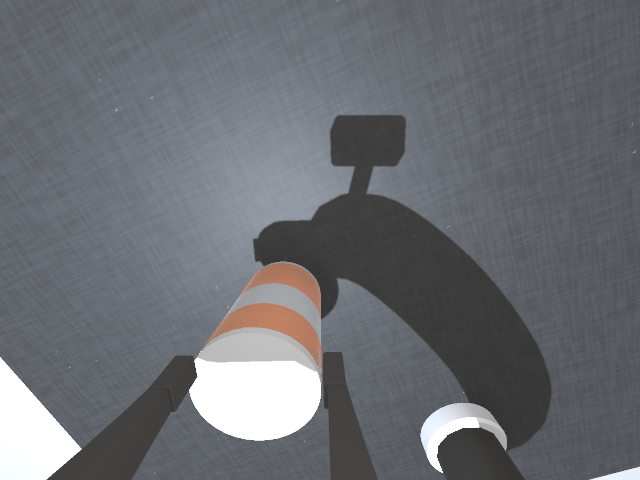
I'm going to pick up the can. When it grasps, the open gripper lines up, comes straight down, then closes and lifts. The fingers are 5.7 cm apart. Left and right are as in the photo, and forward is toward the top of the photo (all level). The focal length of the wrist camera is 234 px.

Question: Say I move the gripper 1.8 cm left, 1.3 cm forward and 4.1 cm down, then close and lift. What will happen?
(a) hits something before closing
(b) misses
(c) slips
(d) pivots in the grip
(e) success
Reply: b

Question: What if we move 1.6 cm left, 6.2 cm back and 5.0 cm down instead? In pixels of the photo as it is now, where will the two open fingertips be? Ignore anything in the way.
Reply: (221, 383) and (300, 382)

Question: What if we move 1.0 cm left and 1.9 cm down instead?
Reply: (195, 338) and (304, 336)
